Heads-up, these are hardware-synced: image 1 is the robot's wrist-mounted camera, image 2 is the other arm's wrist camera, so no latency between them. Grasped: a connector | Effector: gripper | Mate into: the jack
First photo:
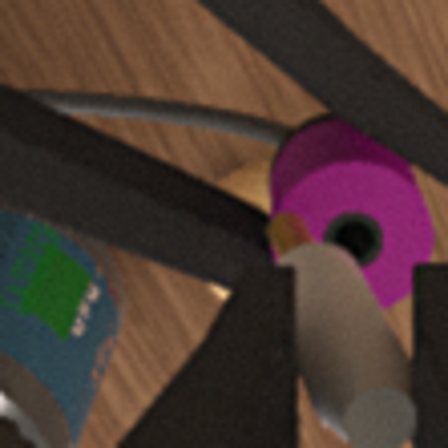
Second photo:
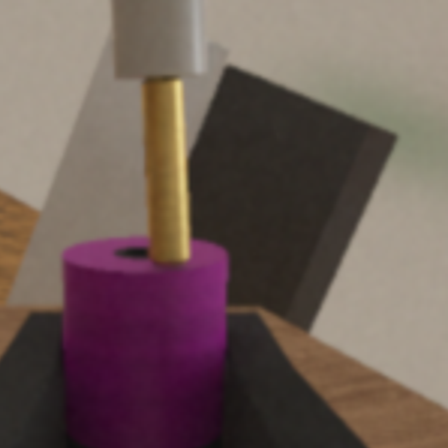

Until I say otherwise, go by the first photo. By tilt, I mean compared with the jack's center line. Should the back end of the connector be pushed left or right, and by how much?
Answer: Left, 7°

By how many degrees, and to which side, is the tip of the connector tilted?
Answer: 7° to the left

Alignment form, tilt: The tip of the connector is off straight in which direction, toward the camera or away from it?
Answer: The tip is off straight by 2° toward the camera.

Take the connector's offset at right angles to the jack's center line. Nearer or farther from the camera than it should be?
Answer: nearer

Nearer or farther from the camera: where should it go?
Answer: farther

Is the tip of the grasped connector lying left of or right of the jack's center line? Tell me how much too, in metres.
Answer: left, 0.007 m

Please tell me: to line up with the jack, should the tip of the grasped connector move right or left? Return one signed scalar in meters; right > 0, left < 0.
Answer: +0.007
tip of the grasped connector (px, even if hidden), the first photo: (286, 228)
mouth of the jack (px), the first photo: (353, 240)
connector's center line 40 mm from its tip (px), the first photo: (360, 380)
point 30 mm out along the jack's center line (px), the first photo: (375, 344)
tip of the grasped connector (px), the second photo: (169, 264)
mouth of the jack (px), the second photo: (144, 253)
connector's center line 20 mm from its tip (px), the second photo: (160, 55)
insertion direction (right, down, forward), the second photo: [0.00, 0.96, 0.29]
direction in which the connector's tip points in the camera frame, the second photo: [0.05, 0.98, 0.18]
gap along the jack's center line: 0.000 m
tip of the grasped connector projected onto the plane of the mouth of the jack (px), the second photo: (169, 267)
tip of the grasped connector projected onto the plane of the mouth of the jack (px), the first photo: (286, 227)
